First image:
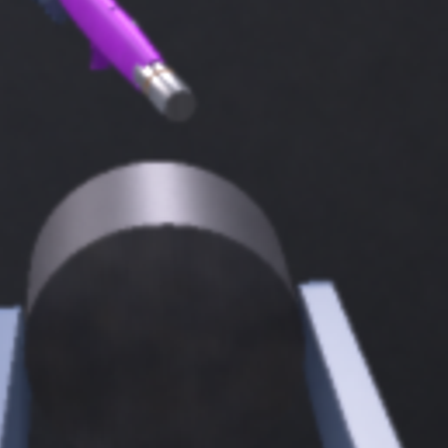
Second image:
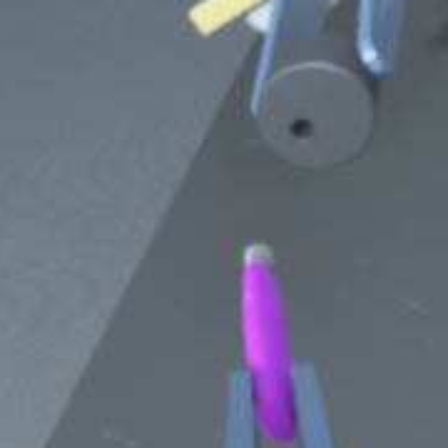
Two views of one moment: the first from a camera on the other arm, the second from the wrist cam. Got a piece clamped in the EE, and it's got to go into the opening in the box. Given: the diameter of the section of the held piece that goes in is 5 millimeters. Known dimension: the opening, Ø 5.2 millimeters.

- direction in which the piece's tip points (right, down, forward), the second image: [0.04, -0.30, 0.95]
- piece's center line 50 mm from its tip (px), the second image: (272, 384)
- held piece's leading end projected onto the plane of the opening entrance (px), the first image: (207, 261)
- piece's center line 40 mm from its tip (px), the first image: (91, 9)
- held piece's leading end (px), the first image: (179, 106)
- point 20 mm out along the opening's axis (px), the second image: (291, 176)
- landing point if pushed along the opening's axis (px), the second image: (290, 125)
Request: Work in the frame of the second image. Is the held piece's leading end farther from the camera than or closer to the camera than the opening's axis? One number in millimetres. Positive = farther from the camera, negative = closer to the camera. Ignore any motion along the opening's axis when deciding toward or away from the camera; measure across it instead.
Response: -0.4
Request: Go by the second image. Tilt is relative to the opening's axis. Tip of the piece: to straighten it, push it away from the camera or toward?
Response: Toward
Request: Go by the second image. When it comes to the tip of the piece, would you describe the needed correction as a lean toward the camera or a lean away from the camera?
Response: Toward
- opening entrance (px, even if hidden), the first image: (194, 282)
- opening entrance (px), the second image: (301, 129)
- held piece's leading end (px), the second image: (258, 256)
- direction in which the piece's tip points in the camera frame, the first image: [0.27, 0.37, -0.89]
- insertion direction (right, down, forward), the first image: [-0.04, 0.30, -0.95]
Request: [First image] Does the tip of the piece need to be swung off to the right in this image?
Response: No.
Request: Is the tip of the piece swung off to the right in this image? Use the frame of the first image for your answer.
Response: Yes.
